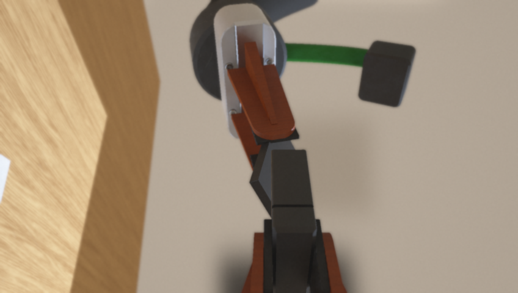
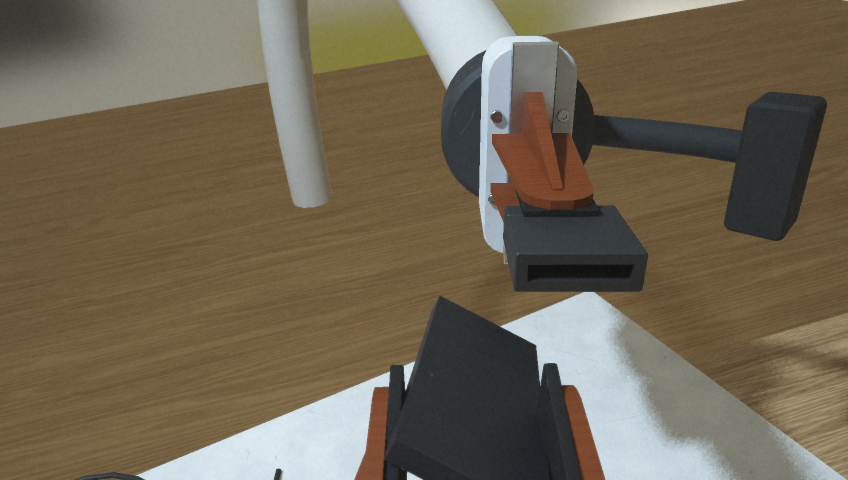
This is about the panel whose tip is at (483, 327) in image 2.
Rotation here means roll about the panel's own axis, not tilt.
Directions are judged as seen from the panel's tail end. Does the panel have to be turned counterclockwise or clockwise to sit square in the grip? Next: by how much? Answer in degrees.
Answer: 27° counterclockwise
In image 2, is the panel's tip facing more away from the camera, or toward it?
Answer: away
